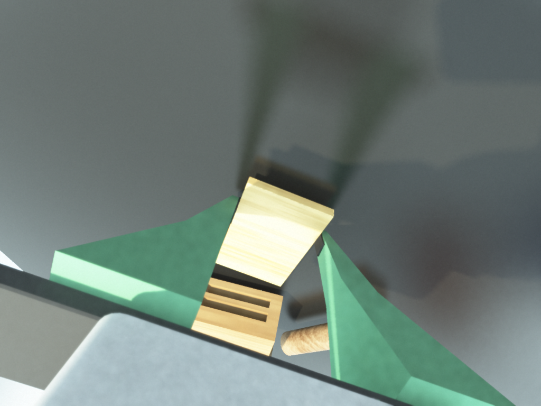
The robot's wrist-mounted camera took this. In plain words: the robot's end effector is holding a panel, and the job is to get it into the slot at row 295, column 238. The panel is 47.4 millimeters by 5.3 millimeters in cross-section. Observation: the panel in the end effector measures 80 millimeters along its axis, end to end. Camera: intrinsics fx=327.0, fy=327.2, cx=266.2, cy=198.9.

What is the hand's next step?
Tilt the panel's rear end 11° to the left, pivoting on its tip. Shift the panel 5.0 mm to the left and 3.2 mm nearer to the camera. Then guide it straight in.
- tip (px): (248, 271)
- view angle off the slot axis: 26°
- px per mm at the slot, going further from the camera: 1.3
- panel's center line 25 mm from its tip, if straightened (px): (252, 251)
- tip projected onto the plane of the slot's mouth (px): (245, 292)
